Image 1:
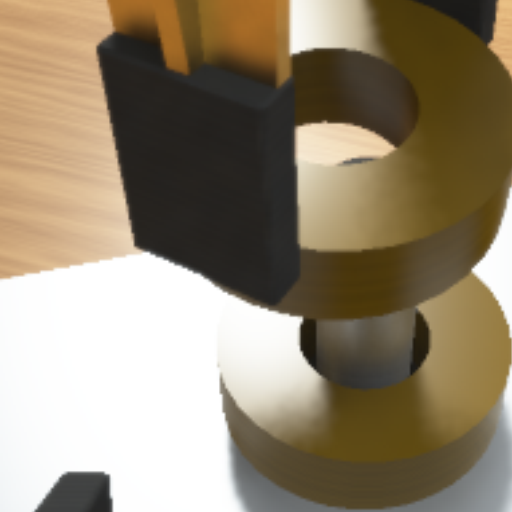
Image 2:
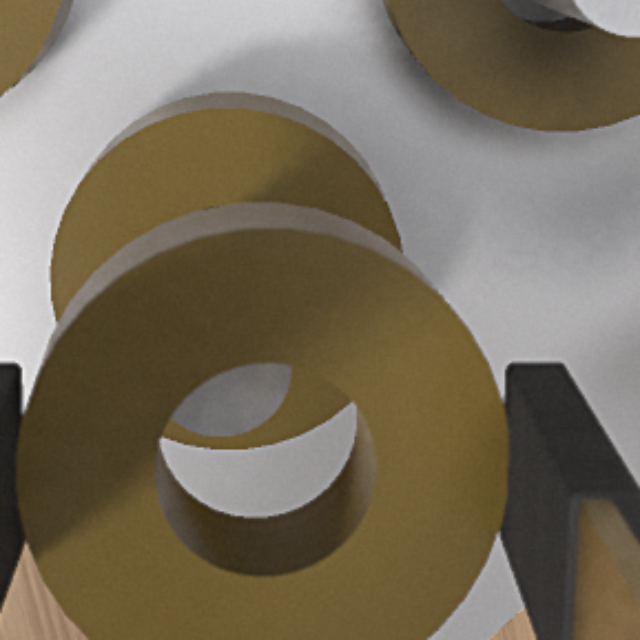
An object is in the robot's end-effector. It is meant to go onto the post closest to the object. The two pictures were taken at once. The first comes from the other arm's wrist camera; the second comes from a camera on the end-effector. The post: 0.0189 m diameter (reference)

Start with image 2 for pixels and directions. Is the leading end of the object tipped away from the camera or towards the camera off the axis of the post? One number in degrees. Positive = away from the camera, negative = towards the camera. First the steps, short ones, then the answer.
Leading end at [257, 421]
10 mm back along its center line: [262, 450]
If it were straight, that would be at [257, 455]
The difference has a component of 5.1 px towards the camera
At about 7.79 px/mm, that's 5.1 / 7.79 = 0.7 mm
Its back end leans asin(0.7 / 10) = 4° that way, so its leading end points away from the camera
Answer: 4
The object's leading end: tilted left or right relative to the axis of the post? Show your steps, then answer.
Leading end at [257, 421]
10 mm back along its center line: [262, 450]
If it were straight, that would be at [257, 455]
The difference has a component of 5.2 px right
At about 8.29 px/mm, that's 5.2 / 8.29 = 0.6 mm
Its back end leans asin(0.6 / 10) = 3° that way, so its leading end points left
Answer: left
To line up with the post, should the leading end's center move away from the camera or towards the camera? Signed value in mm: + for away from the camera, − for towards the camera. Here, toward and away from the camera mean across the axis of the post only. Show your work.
Image 2: leading end at [257, 421], post at [219, 369]
Image 1: leading end at [331, 177], post at [372, 193]
Let g be the gap along the axis, d the offset away from image 2's camera, and s the offset to the right in image 2
s ≈ 5.3 mm
In image 2 it looks 6.1 mm out along the axis: 0.36 g + 0.93 d - 0.04 s = 6.1
In image 1 it looks 2.2 mm out along the axis: 0.74 g + 0.33 d - 0.59 s = 2.2
Solving: g = 5.0 mm, d = 4.8 mm
Answer: -4.8
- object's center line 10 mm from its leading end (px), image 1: [333, 133]
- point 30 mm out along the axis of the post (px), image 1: [380, 42]
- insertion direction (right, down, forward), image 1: [-0.04, 0.69, 0.73]
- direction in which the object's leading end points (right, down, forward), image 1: [-0.06, 0.62, 0.78]
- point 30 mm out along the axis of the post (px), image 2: [210, 471]
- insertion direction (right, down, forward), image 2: [0.00, -0.17, 0.99]
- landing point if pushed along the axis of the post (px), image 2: [257, 406]
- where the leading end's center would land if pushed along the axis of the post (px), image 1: [331, 200]
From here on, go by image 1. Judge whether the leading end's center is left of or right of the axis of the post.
left
